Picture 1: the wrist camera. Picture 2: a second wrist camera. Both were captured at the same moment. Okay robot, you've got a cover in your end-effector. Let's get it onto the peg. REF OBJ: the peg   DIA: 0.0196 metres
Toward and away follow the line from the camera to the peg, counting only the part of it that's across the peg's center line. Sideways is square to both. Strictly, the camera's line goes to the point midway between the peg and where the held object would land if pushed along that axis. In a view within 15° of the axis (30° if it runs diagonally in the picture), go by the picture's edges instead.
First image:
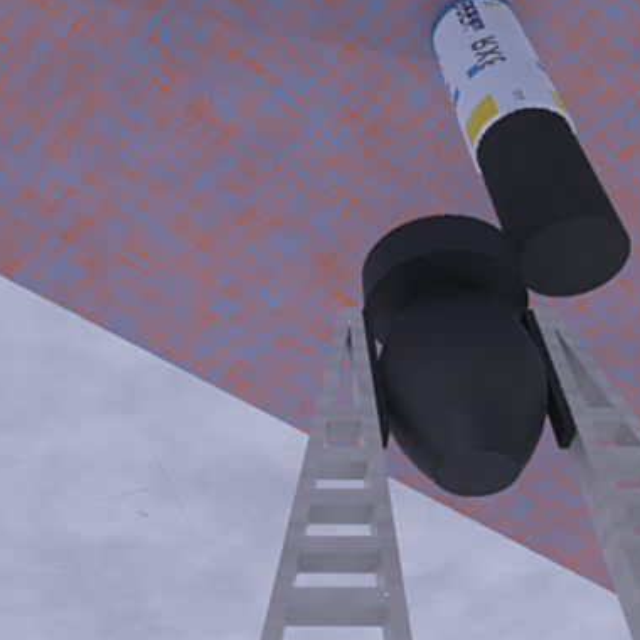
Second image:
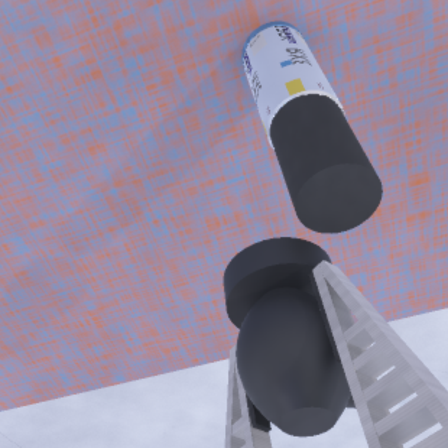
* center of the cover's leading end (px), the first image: (438,272)
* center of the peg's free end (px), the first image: (573,258)
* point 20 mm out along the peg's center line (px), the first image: (610,343)
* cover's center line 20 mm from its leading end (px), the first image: (455,359)
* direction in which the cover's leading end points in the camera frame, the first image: [0.05, -0.67, 0.74]
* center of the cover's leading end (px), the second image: (277,276)
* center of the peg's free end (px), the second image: (338,200)
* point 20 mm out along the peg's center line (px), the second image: (363,257)
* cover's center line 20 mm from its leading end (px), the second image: (290,339)
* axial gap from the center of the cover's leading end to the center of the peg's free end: 2.5 mm
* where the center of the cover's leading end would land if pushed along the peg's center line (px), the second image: (275,269)
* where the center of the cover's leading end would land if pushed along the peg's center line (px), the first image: (436,262)
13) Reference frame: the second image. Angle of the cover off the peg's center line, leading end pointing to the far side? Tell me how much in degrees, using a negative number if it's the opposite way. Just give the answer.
-2
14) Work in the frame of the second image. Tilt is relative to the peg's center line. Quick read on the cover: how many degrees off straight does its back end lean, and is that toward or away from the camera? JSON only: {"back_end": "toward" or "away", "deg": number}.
{"back_end": "away", "deg": 2}
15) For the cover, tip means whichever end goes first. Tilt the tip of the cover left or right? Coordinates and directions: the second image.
Left
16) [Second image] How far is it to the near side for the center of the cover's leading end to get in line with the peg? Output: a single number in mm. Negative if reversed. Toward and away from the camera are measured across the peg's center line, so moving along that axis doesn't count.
14.9
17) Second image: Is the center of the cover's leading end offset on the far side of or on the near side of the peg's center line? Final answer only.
far side
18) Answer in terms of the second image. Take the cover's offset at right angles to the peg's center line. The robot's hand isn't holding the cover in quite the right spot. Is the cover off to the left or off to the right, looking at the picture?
It's off to the left.
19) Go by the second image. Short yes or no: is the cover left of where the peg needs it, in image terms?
Yes
